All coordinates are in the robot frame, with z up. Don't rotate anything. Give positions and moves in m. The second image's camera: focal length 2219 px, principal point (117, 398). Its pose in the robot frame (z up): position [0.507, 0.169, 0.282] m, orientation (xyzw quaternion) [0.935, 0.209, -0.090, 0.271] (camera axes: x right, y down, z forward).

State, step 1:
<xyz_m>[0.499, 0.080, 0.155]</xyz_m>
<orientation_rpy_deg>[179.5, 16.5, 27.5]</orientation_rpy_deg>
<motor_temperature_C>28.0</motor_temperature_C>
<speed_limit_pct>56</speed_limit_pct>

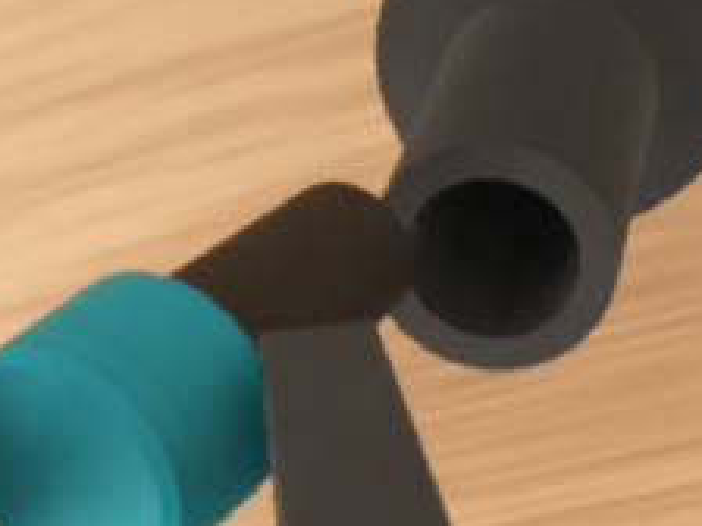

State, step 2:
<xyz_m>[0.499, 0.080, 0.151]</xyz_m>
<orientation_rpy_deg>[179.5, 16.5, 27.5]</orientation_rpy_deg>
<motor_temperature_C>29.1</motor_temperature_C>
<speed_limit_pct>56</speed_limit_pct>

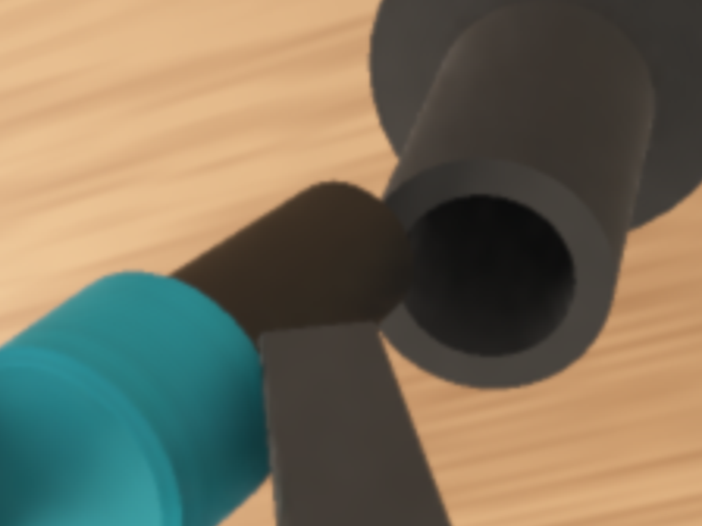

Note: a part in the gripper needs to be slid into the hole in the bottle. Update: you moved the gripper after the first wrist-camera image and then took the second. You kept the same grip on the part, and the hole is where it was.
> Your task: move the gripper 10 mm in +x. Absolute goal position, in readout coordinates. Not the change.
[0.509, 0.080, 0.151]
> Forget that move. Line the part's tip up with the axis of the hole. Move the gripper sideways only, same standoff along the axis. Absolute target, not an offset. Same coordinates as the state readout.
[0.510, 0.081, 0.151]
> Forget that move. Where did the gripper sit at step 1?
[0.499, 0.080, 0.155]
